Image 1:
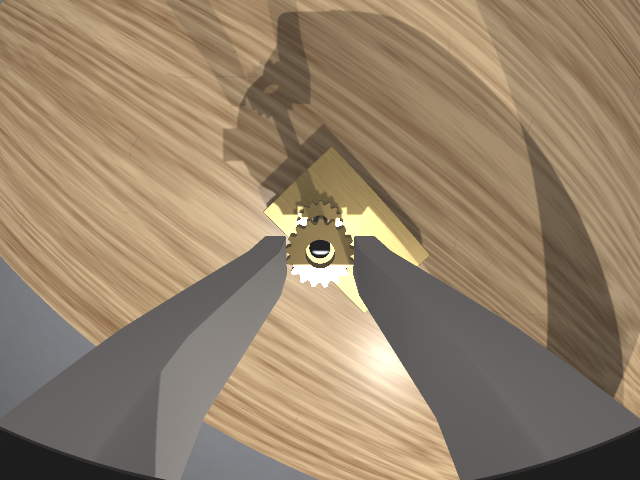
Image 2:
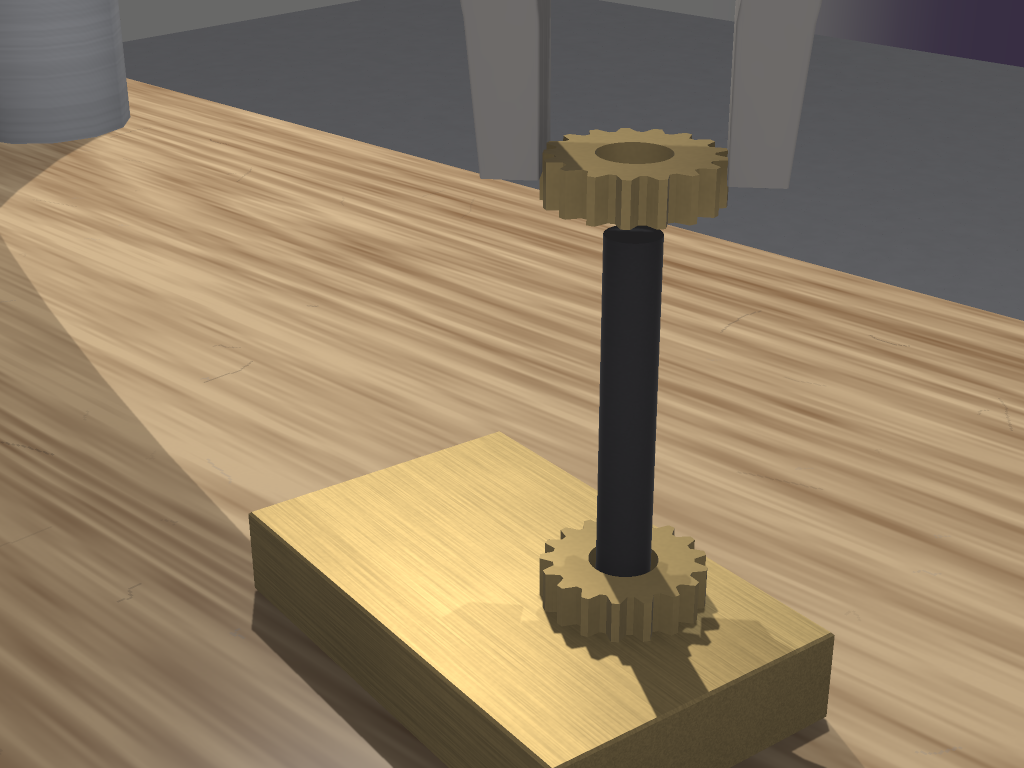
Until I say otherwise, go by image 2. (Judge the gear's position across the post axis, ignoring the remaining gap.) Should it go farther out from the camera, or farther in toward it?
Farther out from the camera, 0.7 mm.
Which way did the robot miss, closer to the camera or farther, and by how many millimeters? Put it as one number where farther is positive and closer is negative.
-0.7 mm
